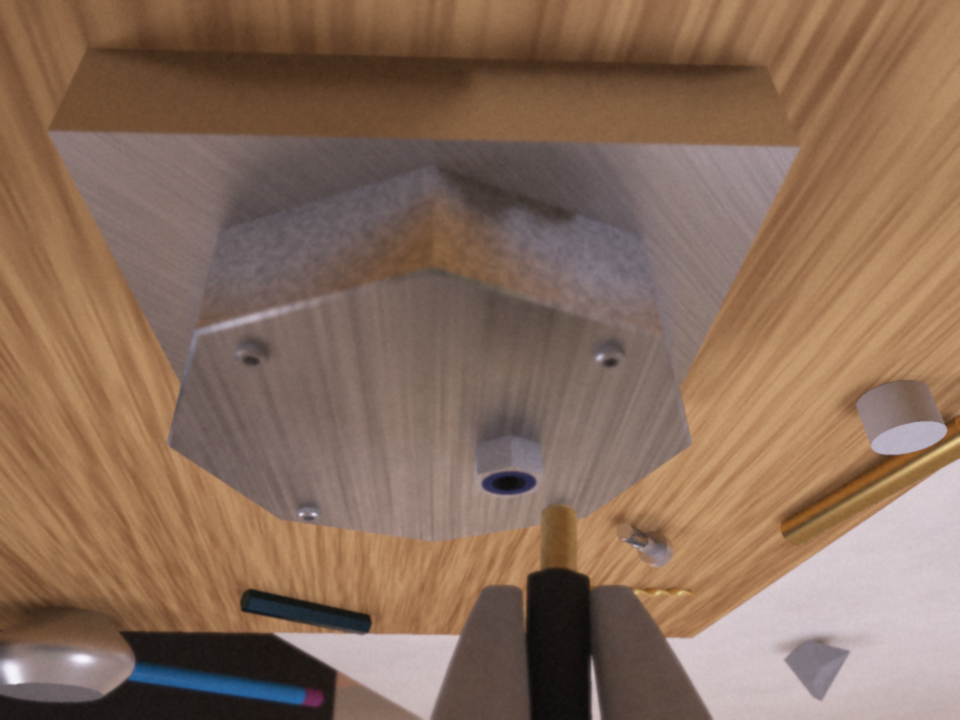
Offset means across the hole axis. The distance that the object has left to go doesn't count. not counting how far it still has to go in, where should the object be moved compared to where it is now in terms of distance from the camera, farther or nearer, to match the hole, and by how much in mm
farther, 6.1 mm
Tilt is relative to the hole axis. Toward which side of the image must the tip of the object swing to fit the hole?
Left
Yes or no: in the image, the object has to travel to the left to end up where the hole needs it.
Yes
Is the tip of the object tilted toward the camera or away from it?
toward
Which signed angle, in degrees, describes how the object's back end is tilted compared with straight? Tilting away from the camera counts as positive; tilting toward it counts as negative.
+2°
